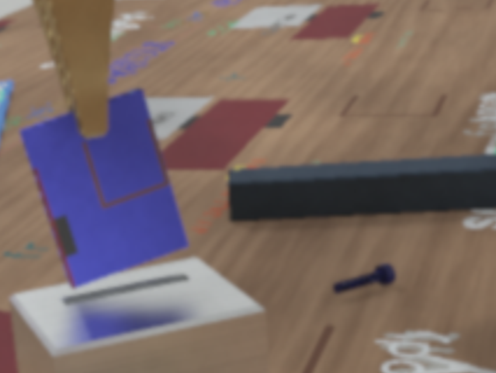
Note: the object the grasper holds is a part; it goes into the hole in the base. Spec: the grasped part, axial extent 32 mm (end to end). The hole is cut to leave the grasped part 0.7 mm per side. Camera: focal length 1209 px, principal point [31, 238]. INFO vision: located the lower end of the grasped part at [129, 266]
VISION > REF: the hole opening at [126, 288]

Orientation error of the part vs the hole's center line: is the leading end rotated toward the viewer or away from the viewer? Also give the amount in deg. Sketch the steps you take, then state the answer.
If it were straight, the part would be seen about 70° from end-on
It's seen about 72° from end-on
Its upper end leans 72 - 70 = 2° away from the viewer, so its leading end points toward the viewer
Answer: Toward, 2 deg
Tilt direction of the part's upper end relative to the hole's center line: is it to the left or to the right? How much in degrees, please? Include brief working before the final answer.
Leading end at [129, 266]
20 mm back along its center line: [99, 169]
If it were straight, that would be at [120, 166]
The difference has a component of 21.4 px to the left
At about 5.37 px/mm, that's 21.4 / 5.37 = 4.0 mm
Its upper end leans asin(4.0 / 20) = 12° that way, so its leading end points to the right
Answer: Left, 12 deg
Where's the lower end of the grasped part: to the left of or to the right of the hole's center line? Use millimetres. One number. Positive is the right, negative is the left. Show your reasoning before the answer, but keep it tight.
Leading end at [129, 266], hole at [126, 288]
Gap along the axis ≈ 4.3 mm
Pushed straight in, it lands at [131, 287]
Its miss has a component of 5.0 px to the right
Scale that way ≈ 5.21 px/mm
Offset = 5.0 / 5.21 = 1.0 mm
Answer: 1.0
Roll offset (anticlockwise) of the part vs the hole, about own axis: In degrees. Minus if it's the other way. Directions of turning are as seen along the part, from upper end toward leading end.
-4
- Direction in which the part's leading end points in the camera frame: [0.30, 0.91, 0.27]
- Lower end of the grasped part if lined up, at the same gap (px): [124, 267]
